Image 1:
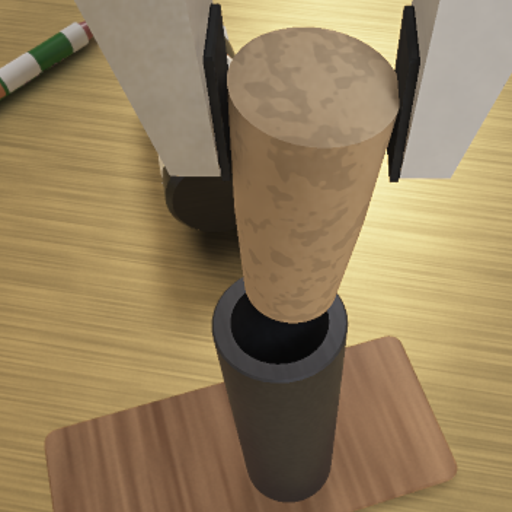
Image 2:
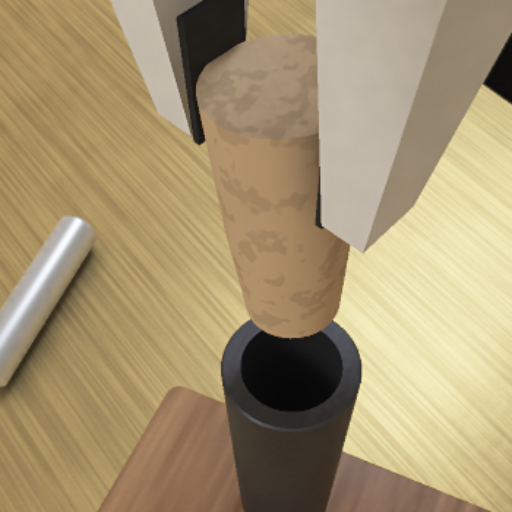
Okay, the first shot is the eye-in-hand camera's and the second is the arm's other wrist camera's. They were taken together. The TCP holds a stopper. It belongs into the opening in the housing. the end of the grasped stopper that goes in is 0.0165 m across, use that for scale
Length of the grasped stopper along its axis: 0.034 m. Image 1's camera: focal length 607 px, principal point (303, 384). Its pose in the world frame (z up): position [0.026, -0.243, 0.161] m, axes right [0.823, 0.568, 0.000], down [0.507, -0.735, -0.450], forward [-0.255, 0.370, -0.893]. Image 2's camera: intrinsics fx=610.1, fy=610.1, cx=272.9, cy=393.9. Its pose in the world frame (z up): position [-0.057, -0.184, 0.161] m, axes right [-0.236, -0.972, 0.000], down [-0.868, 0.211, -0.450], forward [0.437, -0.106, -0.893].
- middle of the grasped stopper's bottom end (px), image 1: (291, 283)
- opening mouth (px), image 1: (279, 320)
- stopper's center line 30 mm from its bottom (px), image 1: (311, 114)
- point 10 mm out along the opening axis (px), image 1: (277, 286)
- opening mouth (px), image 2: (291, 365)
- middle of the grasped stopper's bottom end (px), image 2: (292, 299)
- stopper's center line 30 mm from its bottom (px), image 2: (284, 116)
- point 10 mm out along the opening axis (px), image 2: (293, 332)
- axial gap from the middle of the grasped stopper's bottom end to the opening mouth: 14.0 mm
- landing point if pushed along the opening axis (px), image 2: (290, 348)
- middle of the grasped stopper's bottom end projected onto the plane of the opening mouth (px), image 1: (292, 332)
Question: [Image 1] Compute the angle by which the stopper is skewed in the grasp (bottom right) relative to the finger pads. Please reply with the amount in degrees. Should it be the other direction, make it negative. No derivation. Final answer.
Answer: -5.1
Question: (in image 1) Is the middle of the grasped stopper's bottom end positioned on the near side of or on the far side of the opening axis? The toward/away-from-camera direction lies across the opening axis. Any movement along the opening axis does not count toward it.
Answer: near side
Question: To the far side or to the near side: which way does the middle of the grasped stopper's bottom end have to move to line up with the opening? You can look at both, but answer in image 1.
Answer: far side
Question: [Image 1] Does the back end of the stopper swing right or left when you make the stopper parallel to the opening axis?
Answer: left
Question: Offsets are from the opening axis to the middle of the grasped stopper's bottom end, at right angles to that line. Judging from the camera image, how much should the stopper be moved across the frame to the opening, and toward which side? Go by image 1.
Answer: 2.1 mm toward the left
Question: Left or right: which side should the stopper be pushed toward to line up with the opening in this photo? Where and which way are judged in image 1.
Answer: left
